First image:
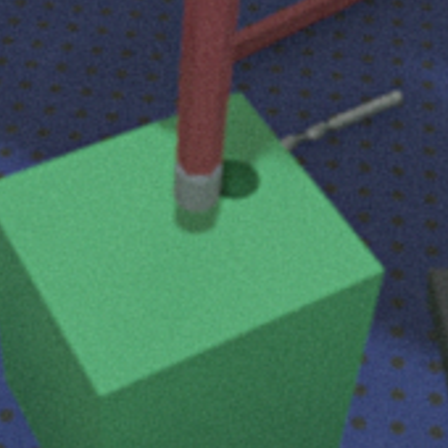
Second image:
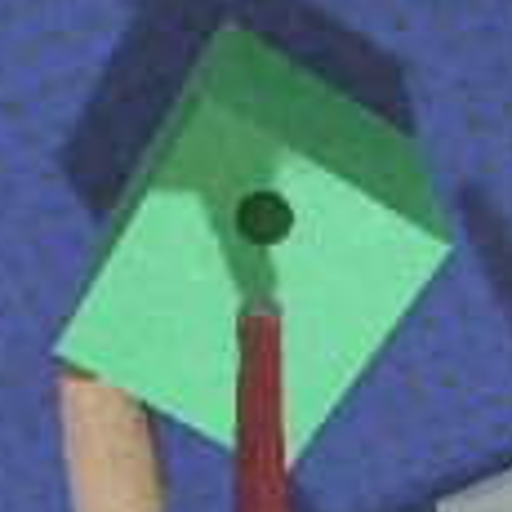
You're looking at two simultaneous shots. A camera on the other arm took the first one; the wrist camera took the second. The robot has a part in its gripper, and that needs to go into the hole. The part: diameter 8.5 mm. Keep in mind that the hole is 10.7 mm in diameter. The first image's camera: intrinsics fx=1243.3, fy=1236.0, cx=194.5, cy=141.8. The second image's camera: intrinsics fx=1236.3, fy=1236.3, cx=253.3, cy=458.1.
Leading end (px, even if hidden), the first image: (195, 197)
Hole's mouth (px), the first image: (233, 179)
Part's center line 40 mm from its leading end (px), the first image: (208, 38)
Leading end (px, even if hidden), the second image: (259, 312)
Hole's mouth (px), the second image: (264, 218)
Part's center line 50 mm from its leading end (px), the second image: (258, 450)
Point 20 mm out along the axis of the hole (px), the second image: (262, 258)
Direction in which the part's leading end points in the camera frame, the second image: [0.01, -0.51, 0.86]
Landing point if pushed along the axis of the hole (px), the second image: (260, 293)
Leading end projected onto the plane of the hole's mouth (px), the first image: (193, 227)

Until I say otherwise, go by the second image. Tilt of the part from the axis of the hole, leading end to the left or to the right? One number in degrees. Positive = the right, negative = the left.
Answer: -1

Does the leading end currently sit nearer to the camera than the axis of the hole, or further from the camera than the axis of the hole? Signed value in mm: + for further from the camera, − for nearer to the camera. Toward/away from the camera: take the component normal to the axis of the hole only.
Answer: +14.8

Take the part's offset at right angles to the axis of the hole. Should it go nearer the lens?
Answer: Yes

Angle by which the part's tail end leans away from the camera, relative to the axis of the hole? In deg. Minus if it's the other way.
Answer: 0
